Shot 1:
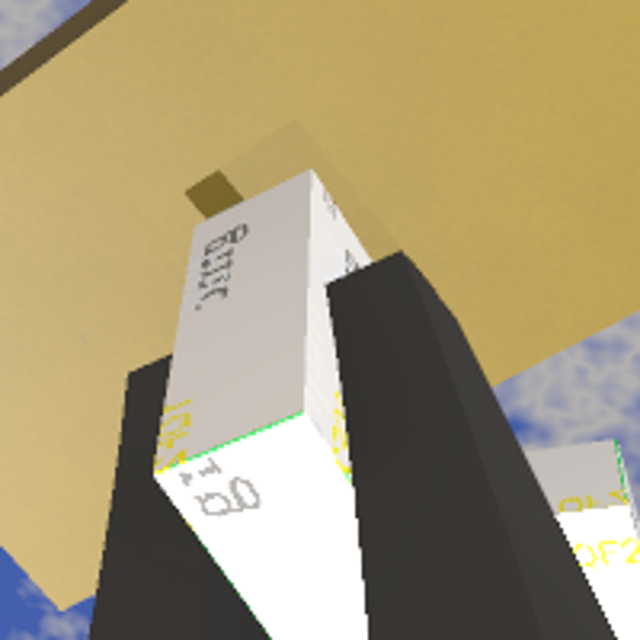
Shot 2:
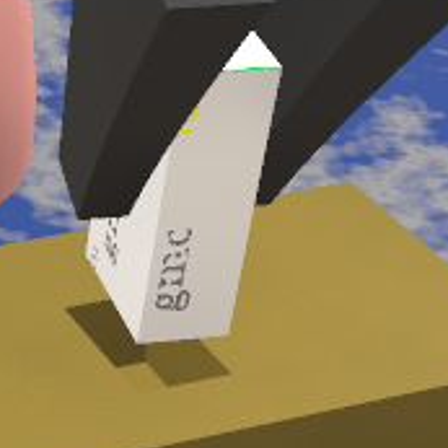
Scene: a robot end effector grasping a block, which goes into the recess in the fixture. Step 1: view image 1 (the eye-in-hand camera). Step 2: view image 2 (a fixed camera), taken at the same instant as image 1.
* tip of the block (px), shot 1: (310, 284)
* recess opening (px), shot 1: (309, 241)
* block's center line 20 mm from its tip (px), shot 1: (306, 401)
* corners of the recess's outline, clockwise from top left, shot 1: (183, 192), (295, 118), (437, 291), (321, 357)
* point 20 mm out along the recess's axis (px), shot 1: (292, 341)
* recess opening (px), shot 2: (145, 340)
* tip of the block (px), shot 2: (155, 294)
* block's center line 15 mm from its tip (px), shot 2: (171, 199)
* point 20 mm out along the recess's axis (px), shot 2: (159, 212)
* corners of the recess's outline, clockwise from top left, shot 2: (63, 308), (152, 290), (231, 374), (138, 393)
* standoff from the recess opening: 7.8 mm
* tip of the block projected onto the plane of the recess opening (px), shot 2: (149, 343)
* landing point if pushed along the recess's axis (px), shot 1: (315, 247)
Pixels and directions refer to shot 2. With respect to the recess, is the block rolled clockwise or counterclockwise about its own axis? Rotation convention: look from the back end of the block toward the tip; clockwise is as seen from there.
clockwise
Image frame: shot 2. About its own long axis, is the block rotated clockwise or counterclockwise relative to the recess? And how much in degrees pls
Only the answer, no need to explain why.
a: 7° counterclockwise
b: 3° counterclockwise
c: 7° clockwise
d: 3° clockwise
c
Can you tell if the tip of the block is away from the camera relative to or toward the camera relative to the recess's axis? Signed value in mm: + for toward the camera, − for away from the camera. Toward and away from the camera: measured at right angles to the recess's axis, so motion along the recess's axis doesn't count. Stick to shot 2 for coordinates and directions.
0.8
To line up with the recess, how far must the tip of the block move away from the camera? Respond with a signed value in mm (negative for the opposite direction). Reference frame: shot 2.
0.8
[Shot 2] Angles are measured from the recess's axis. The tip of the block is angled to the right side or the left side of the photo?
It is angled to the left side.
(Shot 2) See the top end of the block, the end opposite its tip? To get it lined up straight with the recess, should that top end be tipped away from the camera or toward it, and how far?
Away from the camera, 2 degrees.
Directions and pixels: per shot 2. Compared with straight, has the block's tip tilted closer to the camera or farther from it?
Farther from the camera.
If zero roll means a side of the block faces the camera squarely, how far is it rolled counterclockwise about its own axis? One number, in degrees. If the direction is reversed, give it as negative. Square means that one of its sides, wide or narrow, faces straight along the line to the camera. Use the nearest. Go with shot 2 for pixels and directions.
25
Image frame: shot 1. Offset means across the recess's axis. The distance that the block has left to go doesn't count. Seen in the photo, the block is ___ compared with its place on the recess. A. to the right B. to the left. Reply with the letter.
A
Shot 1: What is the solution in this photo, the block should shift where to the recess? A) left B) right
A
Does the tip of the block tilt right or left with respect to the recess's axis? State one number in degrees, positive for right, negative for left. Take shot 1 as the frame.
-3
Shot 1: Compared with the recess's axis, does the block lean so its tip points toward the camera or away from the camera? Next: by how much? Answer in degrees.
2° toward
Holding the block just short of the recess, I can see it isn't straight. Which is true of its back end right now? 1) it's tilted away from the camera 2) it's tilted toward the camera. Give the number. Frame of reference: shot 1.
1
